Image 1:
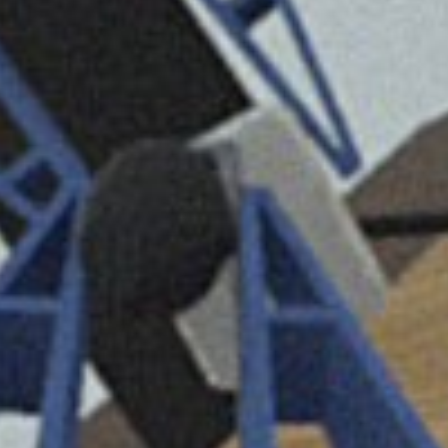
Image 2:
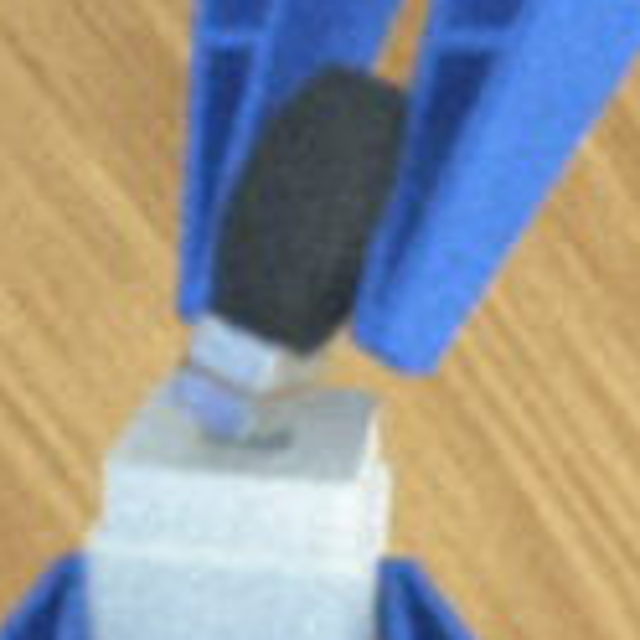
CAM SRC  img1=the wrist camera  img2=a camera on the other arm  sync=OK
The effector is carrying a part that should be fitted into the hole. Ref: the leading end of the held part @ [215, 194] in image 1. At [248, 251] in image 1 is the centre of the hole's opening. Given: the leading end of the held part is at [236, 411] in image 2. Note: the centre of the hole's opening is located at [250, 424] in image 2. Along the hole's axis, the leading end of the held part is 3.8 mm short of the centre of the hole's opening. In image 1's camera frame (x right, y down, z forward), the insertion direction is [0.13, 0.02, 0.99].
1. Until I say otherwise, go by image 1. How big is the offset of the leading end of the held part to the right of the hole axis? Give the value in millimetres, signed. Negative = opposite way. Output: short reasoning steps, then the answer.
Tip at [215, 194], hole at [248, 251]
Gap along the axis ≈ 3.8 mm
Pushed straight in, it lands at [217, 193]
Its miss has a component of 31.3 px left
Scale that way ≈ 8.66 px/mm
Offset = 31.3 / 8.66 = 3.6 mm
Answer: -3.6

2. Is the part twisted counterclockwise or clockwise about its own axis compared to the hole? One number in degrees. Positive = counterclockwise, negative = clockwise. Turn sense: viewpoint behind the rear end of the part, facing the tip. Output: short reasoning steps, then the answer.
Across its tip, its midline runs from [207, 142] to [222, 244]
Matched to the hole, that would run from [189, 148] to [240, 239]
So it's rolled about 23° clockwise
Answer: -23

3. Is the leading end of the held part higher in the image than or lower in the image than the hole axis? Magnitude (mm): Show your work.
Tip at [215, 194], hole at [248, 251]
Gap along the axis ≈ 3.8 mm
Pushed straight in, it lands at [217, 193]
Its miss has a component of 58.2 px toward the top of the picture
Scale that way ≈ 8.66 px/mm
Offset = 58.2 / 8.66 = 6.7 mm
Answer: 6.7 mm higher

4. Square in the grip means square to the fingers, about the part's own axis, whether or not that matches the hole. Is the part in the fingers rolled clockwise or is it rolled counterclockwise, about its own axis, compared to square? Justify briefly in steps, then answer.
Across its tip, its midline runs from [207, 142] to [222, 244]
Square in the fingers, that would run from [217, 142] to [213, 244]
So it's rolled about 11° counterclockwise
Answer: counterclockwise

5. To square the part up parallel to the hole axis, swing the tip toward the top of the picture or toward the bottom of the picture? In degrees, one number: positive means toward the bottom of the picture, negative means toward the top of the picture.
10
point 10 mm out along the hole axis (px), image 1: [244, 257]
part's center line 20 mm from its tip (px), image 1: [150, 233]
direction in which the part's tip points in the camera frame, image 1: [0.37, -0.16, 0.91]
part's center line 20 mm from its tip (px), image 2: [320, 195]
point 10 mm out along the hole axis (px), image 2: [254, 317]
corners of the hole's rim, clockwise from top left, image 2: [217, 399], [304, 406], [286, 453], [192, 444]
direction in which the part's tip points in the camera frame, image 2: [-0.34, 0.85, 0.39]
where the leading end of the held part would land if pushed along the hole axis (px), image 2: [235, 453]
